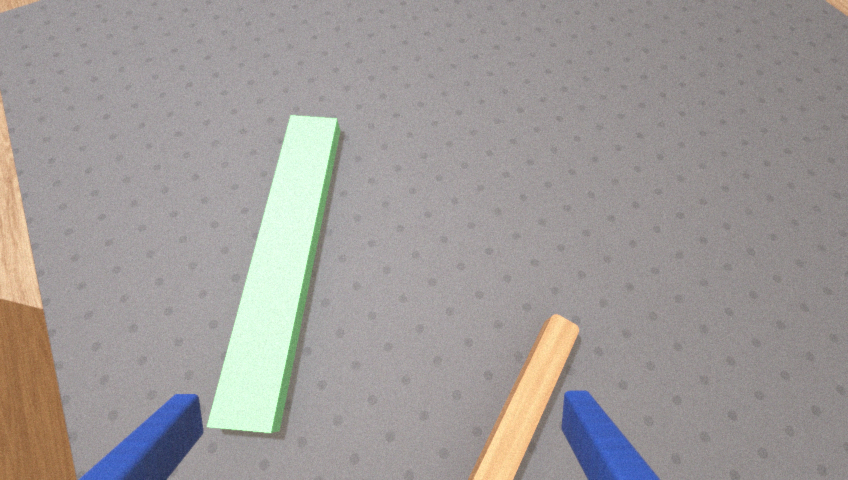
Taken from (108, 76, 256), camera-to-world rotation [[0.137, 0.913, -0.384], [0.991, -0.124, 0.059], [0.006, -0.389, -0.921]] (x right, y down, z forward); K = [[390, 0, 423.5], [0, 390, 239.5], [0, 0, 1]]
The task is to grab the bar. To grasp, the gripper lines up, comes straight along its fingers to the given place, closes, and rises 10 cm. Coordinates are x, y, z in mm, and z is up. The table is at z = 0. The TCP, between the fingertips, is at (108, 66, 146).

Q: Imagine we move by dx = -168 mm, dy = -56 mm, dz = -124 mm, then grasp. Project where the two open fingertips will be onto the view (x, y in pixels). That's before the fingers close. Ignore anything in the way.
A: (231, 163) and (363, 163)

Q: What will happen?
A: The fingers miss it, and close on air.
